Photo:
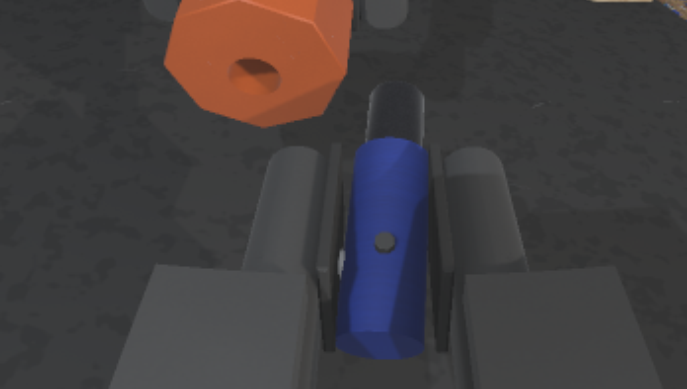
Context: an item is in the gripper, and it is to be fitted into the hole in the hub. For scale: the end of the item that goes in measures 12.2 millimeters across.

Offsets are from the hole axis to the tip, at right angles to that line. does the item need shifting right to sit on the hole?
no

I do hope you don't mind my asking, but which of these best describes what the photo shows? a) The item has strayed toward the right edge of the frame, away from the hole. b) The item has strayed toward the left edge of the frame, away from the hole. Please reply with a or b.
a

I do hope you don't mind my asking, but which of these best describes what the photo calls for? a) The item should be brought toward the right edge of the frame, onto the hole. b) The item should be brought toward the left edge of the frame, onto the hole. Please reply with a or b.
b

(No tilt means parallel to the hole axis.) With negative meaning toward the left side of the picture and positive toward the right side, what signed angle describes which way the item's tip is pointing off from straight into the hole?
+2.1°

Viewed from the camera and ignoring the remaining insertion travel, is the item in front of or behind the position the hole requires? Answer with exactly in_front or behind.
in_front
